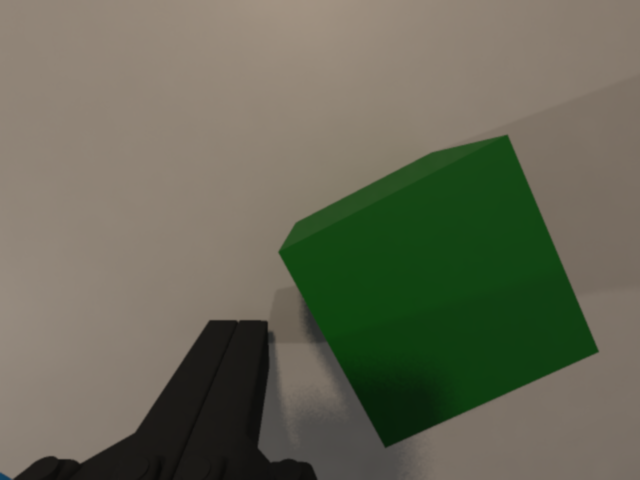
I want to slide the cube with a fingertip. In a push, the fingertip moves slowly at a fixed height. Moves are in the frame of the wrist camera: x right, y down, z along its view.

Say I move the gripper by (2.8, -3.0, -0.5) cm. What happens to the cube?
It slides, and turns clockwise by about 20° (seen from above).

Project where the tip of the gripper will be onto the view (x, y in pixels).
(329, 249)
